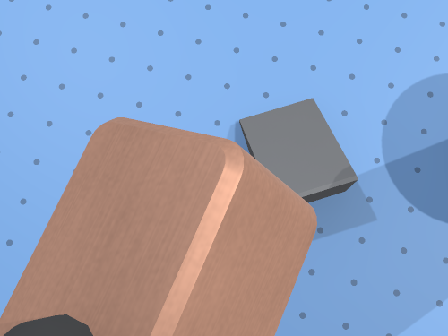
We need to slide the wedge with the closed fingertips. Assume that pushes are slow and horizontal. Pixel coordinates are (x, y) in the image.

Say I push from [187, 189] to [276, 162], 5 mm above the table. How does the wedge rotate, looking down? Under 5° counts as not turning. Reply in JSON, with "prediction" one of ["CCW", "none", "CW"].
{"prediction": "CW"}
